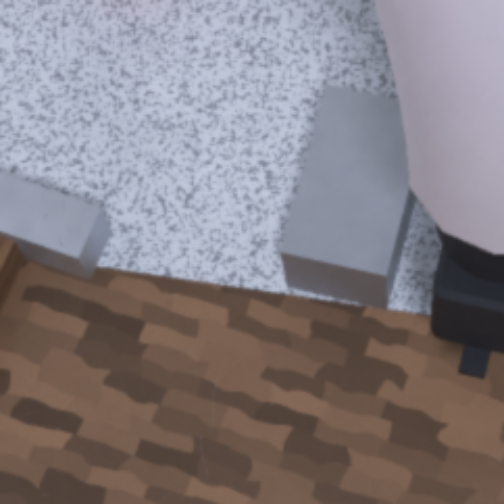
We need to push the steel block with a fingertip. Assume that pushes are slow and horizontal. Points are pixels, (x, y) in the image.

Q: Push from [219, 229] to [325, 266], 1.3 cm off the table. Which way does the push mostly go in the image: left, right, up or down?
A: right

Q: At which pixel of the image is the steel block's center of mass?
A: [357, 198]

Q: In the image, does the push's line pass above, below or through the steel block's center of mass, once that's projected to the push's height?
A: Below it

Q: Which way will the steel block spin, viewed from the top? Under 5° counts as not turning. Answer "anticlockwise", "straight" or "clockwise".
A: anticlockwise
